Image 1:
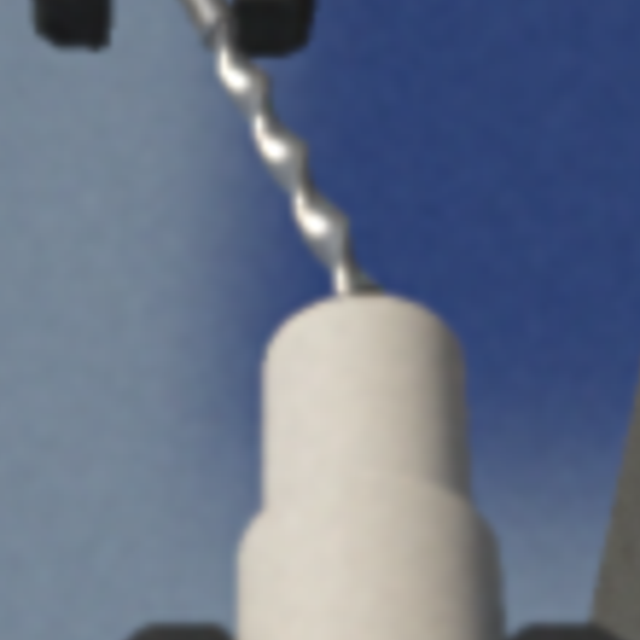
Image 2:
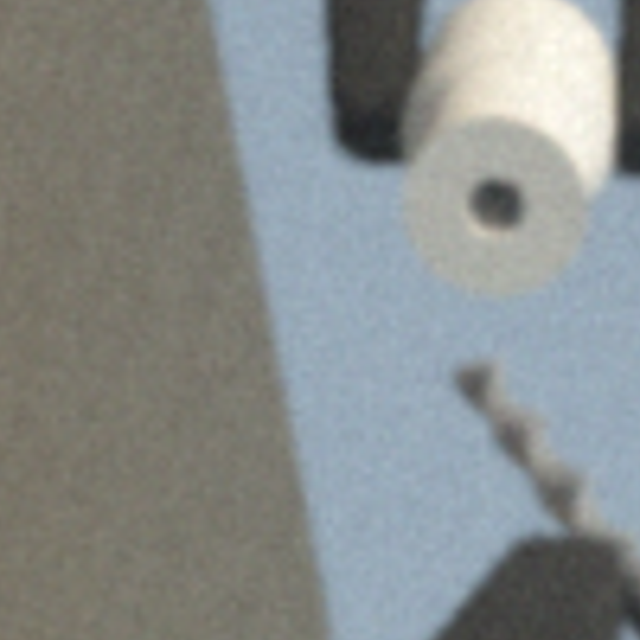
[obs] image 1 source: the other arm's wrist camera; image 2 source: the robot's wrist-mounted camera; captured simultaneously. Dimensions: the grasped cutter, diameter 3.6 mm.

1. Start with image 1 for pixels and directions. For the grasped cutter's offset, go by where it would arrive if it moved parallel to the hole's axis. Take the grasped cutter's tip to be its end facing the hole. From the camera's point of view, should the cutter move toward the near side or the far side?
Toward the near side.
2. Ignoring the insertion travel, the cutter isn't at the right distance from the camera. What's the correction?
Bring it closer to the camera.
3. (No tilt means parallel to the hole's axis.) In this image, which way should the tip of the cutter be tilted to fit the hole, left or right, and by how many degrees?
Left, 20 degrees
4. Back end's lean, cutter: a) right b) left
b
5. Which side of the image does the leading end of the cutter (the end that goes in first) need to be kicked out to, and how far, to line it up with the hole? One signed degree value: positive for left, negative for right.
20°
